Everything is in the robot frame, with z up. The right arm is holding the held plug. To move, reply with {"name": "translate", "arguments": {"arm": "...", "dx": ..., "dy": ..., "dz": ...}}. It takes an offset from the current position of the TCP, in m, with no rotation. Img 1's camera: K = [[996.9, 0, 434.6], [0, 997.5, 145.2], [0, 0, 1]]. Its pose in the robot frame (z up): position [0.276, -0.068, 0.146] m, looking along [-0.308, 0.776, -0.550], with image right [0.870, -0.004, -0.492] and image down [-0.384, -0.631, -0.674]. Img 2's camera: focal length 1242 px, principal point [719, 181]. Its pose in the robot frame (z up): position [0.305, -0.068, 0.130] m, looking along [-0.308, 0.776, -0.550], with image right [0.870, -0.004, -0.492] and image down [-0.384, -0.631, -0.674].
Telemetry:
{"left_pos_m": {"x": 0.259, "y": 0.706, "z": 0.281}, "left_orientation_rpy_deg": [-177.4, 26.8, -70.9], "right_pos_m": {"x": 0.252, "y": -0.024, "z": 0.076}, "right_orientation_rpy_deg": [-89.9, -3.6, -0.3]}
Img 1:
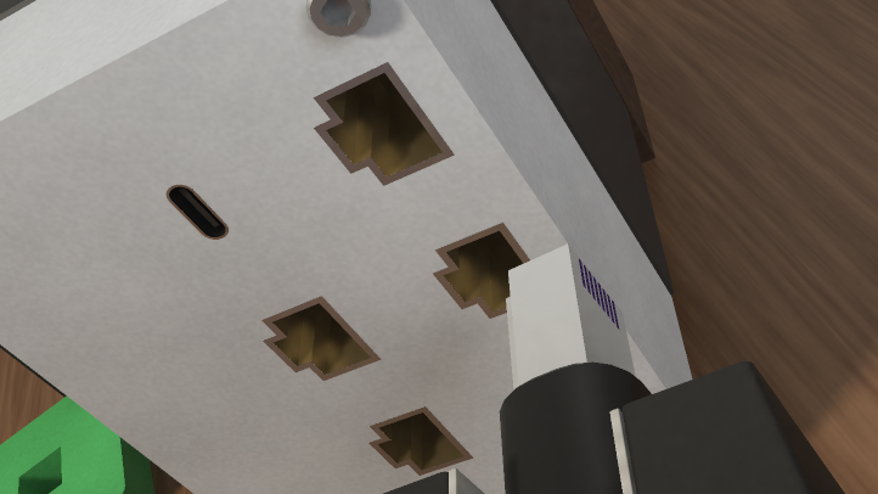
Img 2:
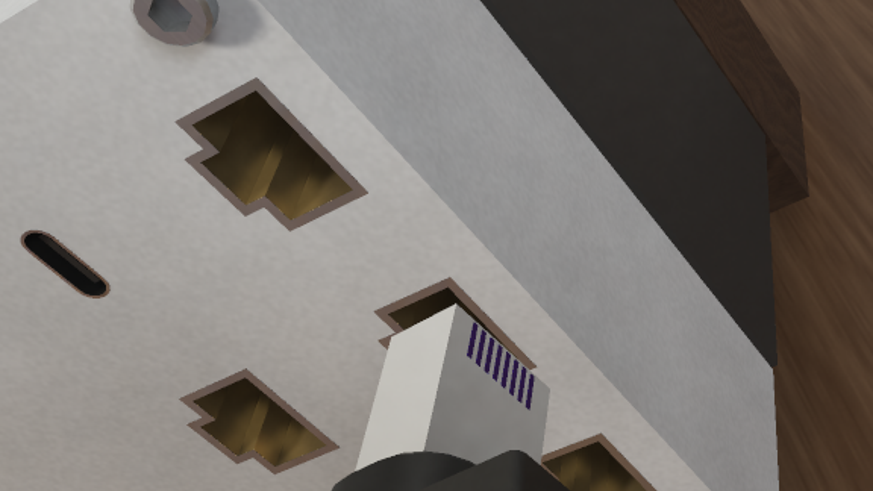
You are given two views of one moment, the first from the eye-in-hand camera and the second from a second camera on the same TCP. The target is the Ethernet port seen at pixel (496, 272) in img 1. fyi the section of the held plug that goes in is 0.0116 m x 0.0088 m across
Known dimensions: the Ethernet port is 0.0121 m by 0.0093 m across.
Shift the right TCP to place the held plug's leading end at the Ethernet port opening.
{"name": "translate", "arguments": {"arm": "right", "dx": -0.012, "dy": 0.016, "dz": -0.009}}

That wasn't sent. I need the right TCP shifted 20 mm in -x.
{"name": "translate", "arguments": {"arm": "right", "dx": -0.020, "dy": 0.000, "dz": 0.000}}
